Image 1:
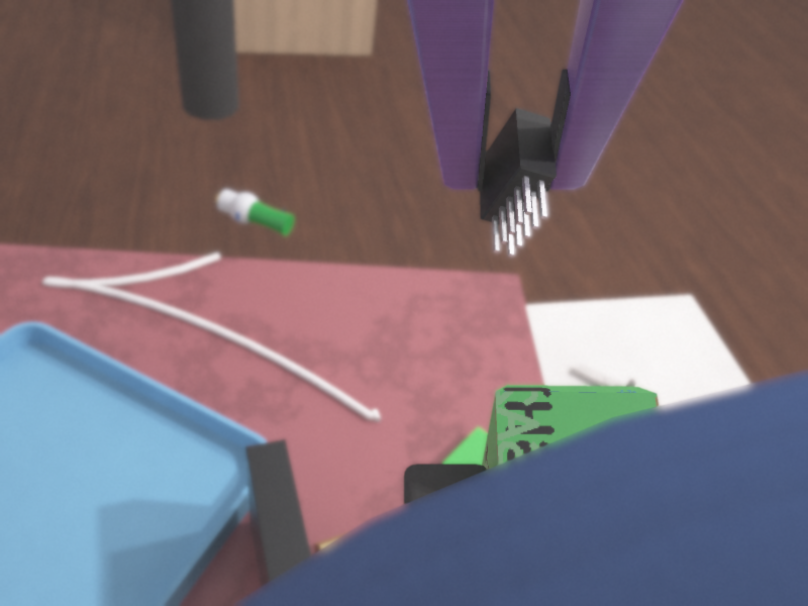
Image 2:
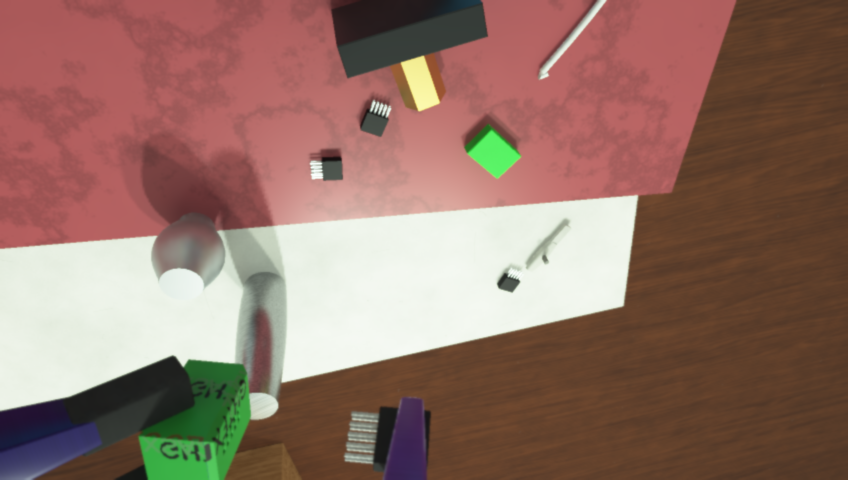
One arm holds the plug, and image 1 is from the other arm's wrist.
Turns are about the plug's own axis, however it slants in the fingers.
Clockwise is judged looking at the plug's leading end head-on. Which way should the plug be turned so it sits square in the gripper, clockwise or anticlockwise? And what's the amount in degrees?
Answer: Anticlockwise, 22 deg
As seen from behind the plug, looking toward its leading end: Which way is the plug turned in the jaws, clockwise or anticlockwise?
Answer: Anticlockwise
